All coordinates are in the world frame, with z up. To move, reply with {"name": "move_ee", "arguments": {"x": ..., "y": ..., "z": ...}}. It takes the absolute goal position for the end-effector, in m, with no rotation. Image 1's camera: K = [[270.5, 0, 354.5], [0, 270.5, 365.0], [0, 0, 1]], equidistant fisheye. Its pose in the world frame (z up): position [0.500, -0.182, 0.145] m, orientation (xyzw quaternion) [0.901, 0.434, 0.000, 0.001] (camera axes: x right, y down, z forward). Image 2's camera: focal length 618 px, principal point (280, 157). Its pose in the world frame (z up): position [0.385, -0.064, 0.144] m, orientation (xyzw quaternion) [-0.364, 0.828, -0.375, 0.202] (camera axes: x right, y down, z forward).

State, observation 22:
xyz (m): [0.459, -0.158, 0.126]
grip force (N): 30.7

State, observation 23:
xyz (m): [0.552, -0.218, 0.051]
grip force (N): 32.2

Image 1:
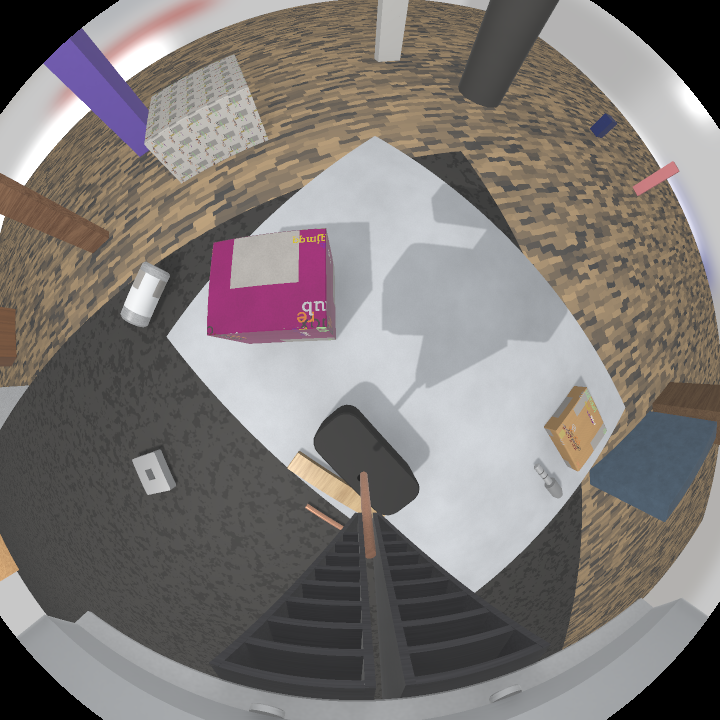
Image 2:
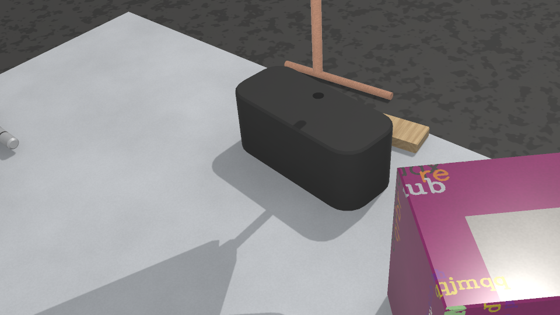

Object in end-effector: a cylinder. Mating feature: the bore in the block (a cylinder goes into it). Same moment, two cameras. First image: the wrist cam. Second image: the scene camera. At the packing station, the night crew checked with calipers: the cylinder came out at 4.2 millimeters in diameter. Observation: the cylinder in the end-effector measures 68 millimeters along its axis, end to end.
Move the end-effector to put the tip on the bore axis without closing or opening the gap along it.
{"name": "move_ee", "arguments": {"x": 0.560, "y": -0.225, "z": 0.051}}
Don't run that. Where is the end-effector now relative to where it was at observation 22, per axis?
[0.093, -0.060, -0.075]
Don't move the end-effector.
{"name": "move_ee", "arguments": {"x": 0.552, "y": -0.218, "z": 0.051}}
